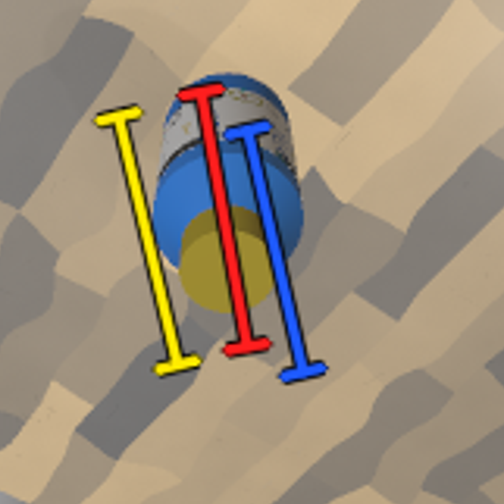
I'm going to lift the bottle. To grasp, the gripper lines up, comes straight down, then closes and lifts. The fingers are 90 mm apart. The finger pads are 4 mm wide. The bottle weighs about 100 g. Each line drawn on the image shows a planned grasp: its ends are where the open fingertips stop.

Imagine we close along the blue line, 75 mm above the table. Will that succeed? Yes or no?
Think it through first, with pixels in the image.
Open fingertips: [247, 130] and [303, 372]
Way in: clear.
The fingers overlap it by 22 mm from their tips.
They meet a corner or a slope.
That's too steep for friction to hold.
Answer: No
